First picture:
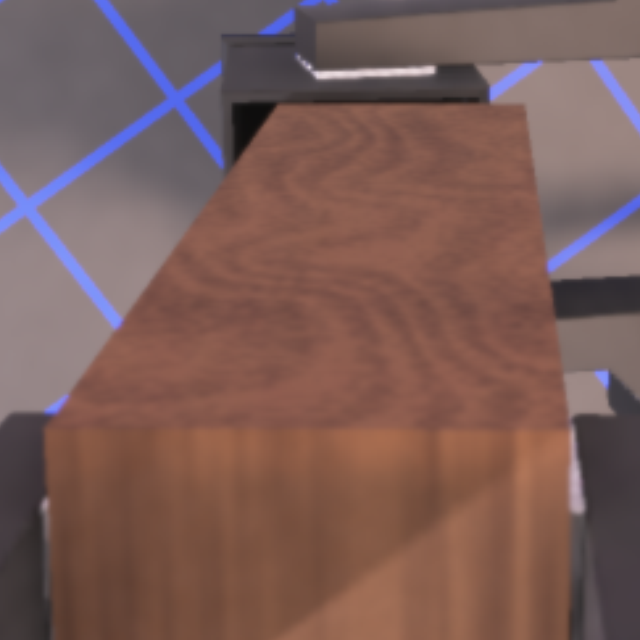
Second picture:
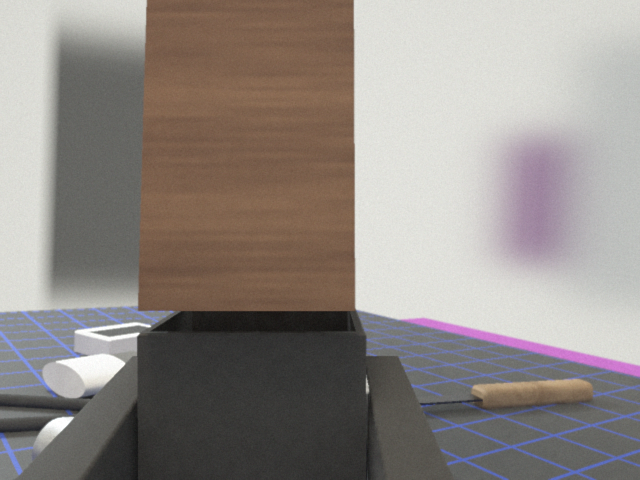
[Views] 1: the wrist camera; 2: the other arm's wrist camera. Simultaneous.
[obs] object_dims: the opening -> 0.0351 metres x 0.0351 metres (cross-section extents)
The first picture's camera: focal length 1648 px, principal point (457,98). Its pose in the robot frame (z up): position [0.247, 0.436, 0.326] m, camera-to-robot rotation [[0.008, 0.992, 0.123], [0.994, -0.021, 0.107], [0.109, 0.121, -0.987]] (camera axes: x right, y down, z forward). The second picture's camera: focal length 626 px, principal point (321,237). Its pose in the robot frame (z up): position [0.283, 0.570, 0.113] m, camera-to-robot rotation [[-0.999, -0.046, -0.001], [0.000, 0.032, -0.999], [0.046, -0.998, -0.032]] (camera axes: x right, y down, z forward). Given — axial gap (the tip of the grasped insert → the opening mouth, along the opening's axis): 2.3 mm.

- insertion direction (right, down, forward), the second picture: [0.00, 1.00, 0.03]
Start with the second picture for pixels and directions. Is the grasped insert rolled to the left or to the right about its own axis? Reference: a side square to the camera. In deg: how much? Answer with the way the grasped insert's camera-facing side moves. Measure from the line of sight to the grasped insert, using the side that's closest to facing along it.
6° left
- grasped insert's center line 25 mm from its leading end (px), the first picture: (392,272)
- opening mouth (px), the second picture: (262,315)
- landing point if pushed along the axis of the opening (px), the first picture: (401,221)
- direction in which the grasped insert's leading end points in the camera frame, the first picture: [0.02, -0.17, 0.99]
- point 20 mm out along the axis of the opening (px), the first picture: (365,256)
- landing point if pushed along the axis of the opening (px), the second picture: (257,320)
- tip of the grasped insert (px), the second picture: (257,308)
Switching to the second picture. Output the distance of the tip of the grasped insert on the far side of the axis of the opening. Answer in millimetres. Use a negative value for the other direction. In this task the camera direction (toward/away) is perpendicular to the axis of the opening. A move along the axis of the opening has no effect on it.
-6
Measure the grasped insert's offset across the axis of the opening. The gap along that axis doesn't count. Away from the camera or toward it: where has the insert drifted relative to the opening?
Toward it
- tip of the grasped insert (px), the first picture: (402,224)
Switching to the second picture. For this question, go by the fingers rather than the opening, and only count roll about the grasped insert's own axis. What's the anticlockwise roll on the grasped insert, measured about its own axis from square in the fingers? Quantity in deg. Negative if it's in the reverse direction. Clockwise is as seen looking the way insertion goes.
0
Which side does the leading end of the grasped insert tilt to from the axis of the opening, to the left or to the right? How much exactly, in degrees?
1° left
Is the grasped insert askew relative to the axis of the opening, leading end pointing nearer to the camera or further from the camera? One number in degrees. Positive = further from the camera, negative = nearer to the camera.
-7
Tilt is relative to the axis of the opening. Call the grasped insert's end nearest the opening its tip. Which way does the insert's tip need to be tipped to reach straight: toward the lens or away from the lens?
Away from the lens, by 7°.
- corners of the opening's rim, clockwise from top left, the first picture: (231,102), (479,97), (479,333), (238,341)
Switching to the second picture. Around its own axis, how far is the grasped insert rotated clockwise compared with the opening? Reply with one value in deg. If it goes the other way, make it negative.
0
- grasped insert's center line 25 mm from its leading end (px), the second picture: (259,177)
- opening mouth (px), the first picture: (358,220)
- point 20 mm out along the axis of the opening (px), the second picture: (262,214)
